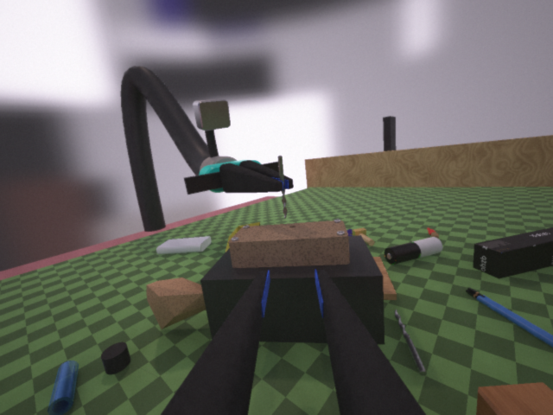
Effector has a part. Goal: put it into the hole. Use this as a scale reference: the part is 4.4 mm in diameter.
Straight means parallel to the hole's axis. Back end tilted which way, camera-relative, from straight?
Toward the camera.
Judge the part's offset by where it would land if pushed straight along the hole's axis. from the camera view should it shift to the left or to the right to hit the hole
to the right
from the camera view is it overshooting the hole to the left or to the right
to the left
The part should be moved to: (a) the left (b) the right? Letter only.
b
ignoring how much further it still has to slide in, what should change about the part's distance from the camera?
make it closer
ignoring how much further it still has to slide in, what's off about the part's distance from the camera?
it's too far
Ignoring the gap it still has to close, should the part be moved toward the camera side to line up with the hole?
Yes
